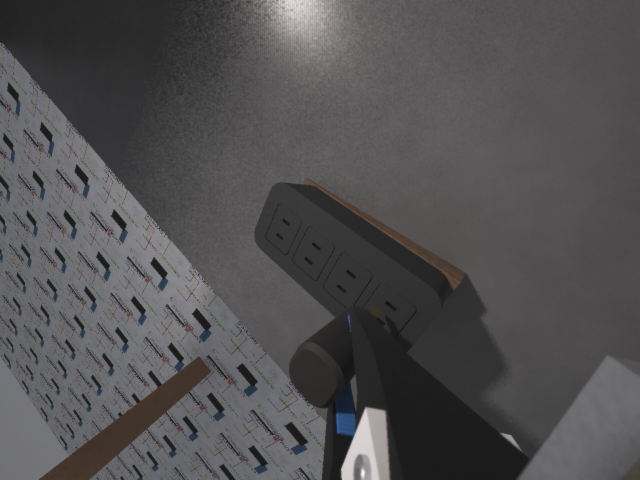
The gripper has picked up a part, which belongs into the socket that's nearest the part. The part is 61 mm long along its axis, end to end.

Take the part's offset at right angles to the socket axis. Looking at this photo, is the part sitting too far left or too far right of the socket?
It's sitting too far left.

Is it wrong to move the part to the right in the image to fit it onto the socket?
No

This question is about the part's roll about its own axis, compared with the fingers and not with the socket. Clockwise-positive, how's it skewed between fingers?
+14°

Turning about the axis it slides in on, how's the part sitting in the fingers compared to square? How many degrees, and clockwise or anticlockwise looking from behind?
14 degrees clockwise
